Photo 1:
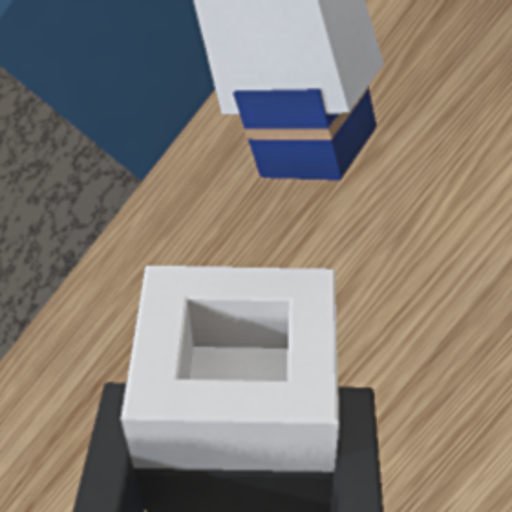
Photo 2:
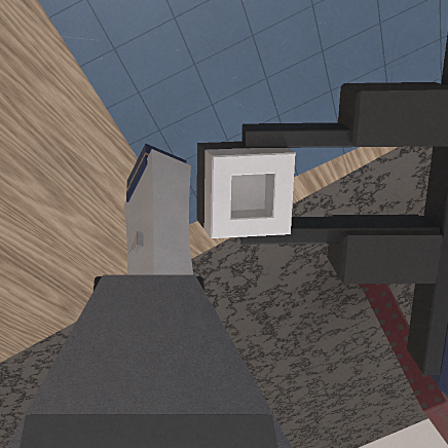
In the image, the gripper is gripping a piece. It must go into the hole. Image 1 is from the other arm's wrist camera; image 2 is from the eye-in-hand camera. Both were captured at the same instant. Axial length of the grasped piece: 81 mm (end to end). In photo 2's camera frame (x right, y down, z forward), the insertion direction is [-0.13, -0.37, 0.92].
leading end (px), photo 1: (319,154)
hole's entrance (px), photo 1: (235,337)
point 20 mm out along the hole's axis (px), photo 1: (227,203)
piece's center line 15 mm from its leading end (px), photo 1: (290,44)
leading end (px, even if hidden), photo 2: (156,169)
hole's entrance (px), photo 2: (252,196)
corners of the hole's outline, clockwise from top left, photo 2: (231,175), (275,173), (273,216), (230,218)
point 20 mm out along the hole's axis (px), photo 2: (272,214)
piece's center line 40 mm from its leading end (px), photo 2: (157,250)
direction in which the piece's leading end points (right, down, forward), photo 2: [0.00, -0.62, 0.79]
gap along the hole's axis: 4.6 mm
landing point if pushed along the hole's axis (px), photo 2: (154,166)
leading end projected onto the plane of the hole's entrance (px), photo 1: (318,182)
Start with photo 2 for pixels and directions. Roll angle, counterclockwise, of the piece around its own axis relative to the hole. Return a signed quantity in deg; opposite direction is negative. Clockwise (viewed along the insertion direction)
-24.6
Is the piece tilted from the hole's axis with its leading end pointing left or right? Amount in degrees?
right, 6.9°
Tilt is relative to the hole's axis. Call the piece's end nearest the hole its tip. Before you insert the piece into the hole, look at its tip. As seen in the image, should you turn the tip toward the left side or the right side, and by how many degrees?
The left side, 6.9 degrees
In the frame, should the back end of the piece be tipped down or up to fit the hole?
up
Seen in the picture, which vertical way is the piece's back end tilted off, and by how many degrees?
Down, 16.0°
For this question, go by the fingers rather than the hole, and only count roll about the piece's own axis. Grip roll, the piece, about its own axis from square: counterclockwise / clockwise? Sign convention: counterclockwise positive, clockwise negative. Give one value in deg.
-24.6
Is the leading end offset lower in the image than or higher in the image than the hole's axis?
higher
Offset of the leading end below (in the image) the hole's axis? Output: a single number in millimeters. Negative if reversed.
-9.4
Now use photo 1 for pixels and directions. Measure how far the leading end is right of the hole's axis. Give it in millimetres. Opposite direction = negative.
10.6
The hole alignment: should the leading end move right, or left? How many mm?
left, 10.6 mm
